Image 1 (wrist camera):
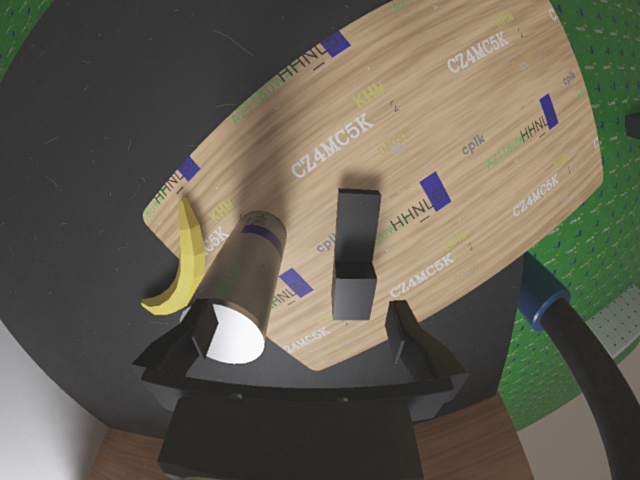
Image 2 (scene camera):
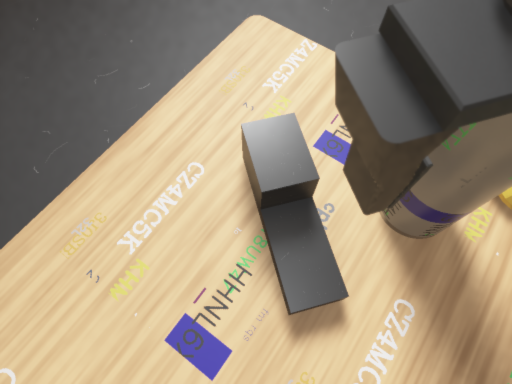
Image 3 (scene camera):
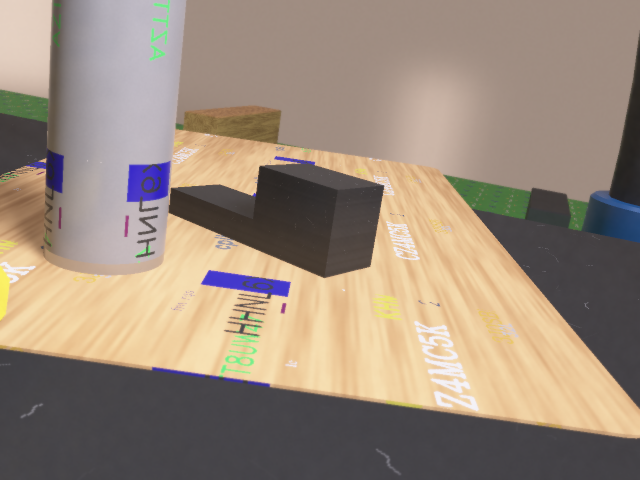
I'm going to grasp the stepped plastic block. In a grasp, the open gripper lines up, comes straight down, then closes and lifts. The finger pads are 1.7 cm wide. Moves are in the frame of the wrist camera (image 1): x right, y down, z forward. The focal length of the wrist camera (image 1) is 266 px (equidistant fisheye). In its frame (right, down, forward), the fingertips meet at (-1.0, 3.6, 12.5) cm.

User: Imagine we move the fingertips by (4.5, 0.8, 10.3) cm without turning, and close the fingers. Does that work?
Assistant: No

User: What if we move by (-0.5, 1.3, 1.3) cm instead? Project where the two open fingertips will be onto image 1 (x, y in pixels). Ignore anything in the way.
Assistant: (217, 326) and (370, 329)

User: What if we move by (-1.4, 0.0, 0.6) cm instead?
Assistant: (196, 306) and (357, 310)
